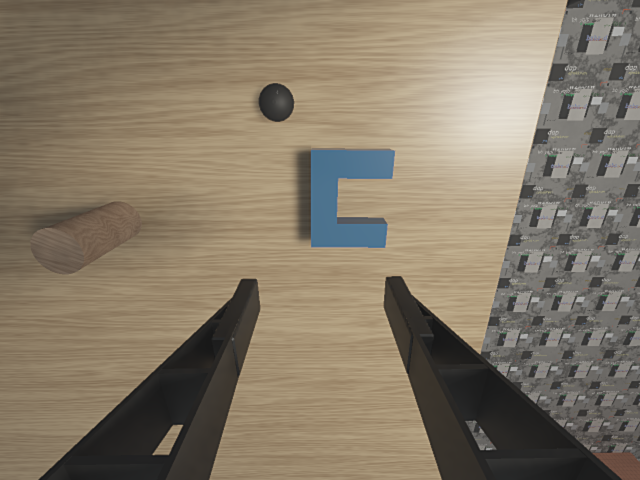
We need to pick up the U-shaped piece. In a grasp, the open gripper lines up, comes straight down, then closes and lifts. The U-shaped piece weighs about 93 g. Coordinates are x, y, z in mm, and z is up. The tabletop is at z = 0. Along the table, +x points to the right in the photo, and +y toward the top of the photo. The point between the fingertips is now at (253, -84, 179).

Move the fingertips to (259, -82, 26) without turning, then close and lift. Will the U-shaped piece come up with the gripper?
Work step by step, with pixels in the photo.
Open fingertips: (296, 202) and (355, 201)
Their height above the table: 26 mm
Way in: clear.
Between the pads: nothing. They close 4 mm short of it.
Answer: No

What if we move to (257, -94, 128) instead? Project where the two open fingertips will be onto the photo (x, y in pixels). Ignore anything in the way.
(282, 263) and (371, 262)

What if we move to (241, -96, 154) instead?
(246, 288) and (348, 287)

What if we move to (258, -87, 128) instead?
(284, 252) and (374, 251)

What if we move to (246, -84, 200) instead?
(228, 325) and (375, 322)

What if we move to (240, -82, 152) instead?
(242, 263) and (346, 261)

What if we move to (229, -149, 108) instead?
(251, 318) and (324, 317)

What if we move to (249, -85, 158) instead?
(258, 273) and (365, 271)

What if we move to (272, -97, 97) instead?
(308, 247) and (384, 246)
